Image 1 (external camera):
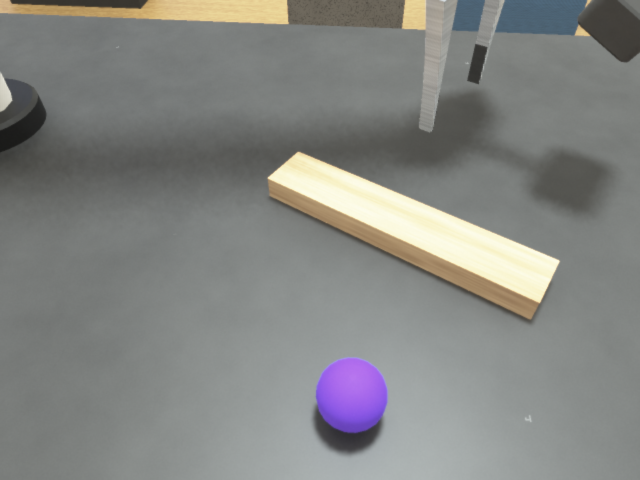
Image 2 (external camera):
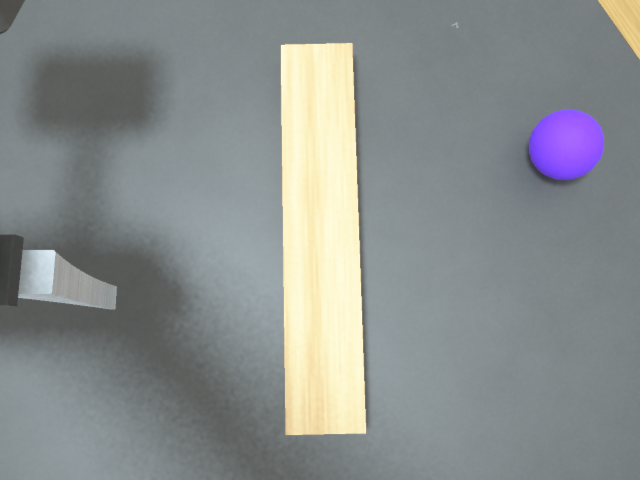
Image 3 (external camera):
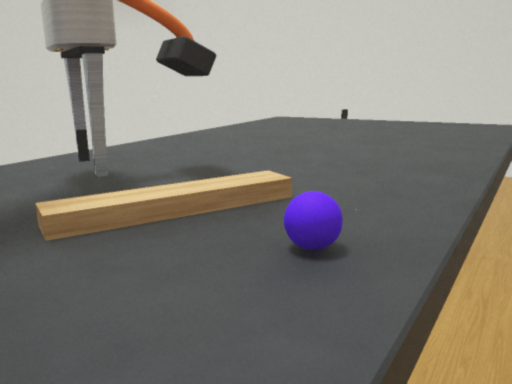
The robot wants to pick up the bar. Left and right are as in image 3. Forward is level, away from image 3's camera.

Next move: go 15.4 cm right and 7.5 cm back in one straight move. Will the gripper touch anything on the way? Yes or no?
Yes
